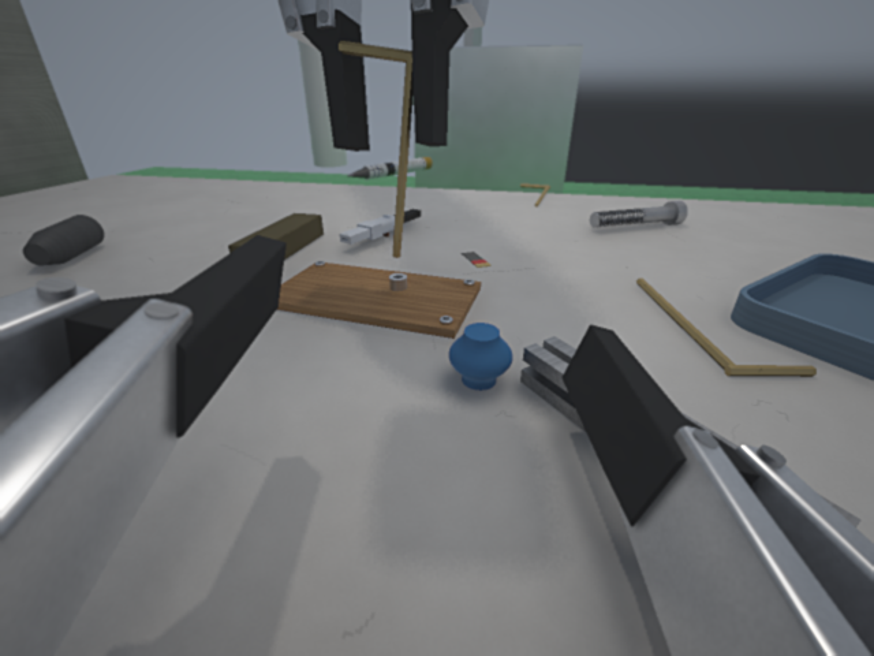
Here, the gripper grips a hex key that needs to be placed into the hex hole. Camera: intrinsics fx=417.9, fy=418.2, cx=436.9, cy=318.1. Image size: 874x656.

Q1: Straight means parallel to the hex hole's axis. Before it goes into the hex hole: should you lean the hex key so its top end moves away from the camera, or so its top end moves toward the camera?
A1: away

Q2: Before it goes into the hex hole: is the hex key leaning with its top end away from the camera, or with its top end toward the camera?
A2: toward

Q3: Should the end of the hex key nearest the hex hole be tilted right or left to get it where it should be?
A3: right
